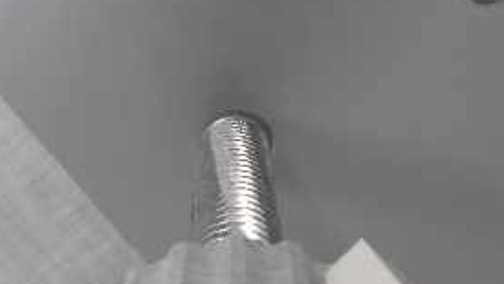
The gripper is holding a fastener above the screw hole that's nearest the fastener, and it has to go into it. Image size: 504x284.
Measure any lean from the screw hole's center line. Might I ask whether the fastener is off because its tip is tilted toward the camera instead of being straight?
Yes

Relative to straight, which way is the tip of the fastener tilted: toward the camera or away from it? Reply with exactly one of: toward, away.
toward

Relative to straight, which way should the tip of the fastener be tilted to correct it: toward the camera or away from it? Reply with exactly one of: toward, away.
away

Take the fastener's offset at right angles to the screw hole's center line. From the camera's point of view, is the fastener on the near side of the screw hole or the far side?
The near side.

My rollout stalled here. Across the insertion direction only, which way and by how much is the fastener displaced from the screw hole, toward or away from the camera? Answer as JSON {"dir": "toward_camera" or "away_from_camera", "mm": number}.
{"dir": "toward_camera", "mm": 0.7}
